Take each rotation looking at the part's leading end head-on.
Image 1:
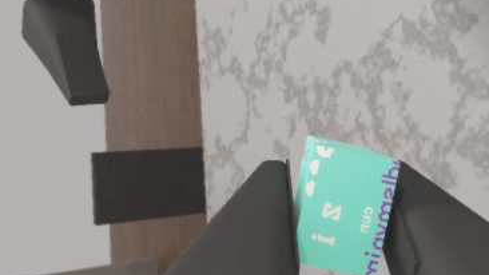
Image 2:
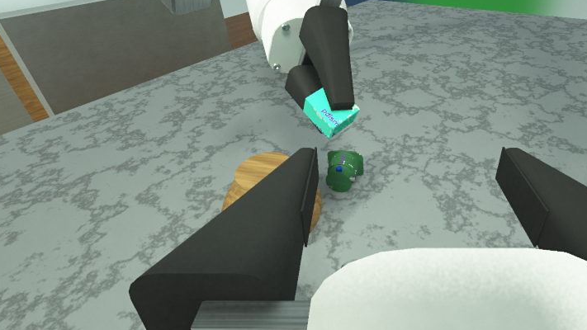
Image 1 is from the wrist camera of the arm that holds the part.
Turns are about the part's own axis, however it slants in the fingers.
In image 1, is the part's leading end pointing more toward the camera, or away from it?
Away

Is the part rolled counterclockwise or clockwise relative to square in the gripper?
Counterclockwise
